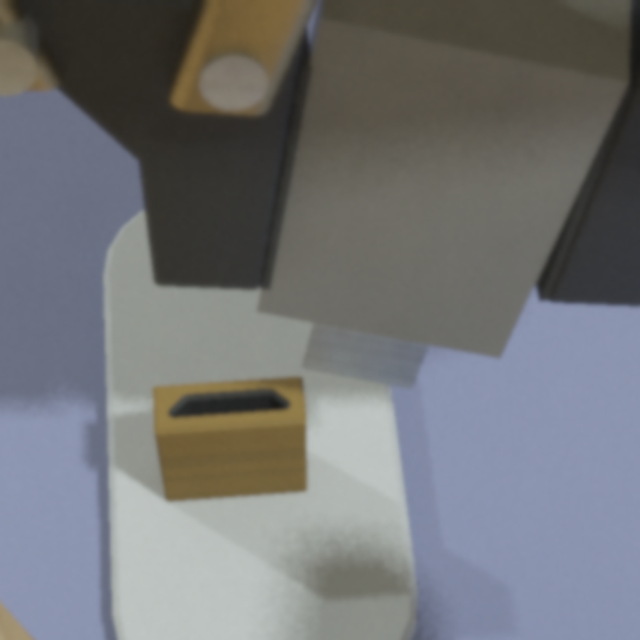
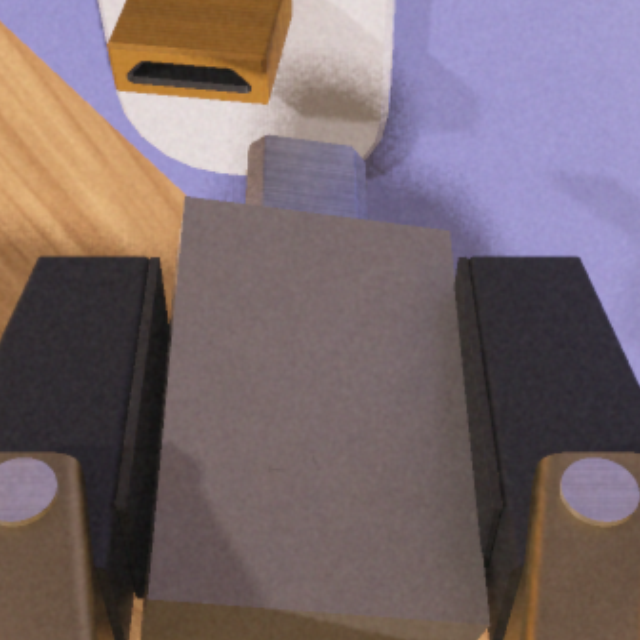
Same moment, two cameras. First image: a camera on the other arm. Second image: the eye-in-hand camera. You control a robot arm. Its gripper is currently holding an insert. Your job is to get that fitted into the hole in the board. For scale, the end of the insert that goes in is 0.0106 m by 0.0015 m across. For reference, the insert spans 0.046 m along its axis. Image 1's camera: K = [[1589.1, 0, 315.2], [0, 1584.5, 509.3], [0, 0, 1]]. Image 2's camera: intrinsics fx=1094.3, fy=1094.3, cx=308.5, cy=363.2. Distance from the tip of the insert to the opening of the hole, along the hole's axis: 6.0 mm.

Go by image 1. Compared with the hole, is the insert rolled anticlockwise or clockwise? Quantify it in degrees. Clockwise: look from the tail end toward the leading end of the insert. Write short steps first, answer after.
Across its leading end, its midline runs from x=306, y=362 to x=408, y=382
Matched to the hole, that would run from x=305, y=371 to x=408, y=373
So it's rolled about 12° clockwise
Answer: 12 degrees clockwise
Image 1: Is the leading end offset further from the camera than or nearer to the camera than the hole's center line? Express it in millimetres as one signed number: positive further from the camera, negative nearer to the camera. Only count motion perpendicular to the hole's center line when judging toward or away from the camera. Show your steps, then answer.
Image 1: leading end at x=357, y=372, hole at x=229, y=402
Image 2: leading end at x=308, y=146, hole at x=187, y=76
Let g be the gap along the axis, d the offset away from image 1's camera, and s the offset to the right in image 1
s ≈ 12.2 mm
In image 1 it looks 1.8 mm out along the axis: 0.55 g + 0.83 d - 0.06 s = 1.8
In image 2 it looks 1.8 mm out along the axis: 0.66 g - 0.71 d - 0.22 s = 1.8
Solving: g = 5.9 mm, d = -0.8 mm
Answer: -0.8
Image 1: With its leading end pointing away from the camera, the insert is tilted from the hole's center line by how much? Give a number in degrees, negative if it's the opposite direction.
0
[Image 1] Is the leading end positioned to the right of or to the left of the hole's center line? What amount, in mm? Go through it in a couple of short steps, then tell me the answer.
Leading end at x=357, y=372, hole at x=229, y=402
Gap along the axis ≈ 6.0 mm
Pushed straight in, it lands at x=356, y=407
Its miss has a component of 126.9 px to the right
Scale that way ≈ 10.38 px/mm
Offset = 126.9 / 10.38 = 12.2 mm
Answer: 12.2 mm right
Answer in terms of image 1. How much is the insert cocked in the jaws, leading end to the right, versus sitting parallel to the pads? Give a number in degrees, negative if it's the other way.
0
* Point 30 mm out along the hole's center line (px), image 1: x=212, y=198
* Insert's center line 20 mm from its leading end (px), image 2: x=308, y=324
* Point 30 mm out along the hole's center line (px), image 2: x=99, y=330
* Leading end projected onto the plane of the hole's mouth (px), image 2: x=318, y=102
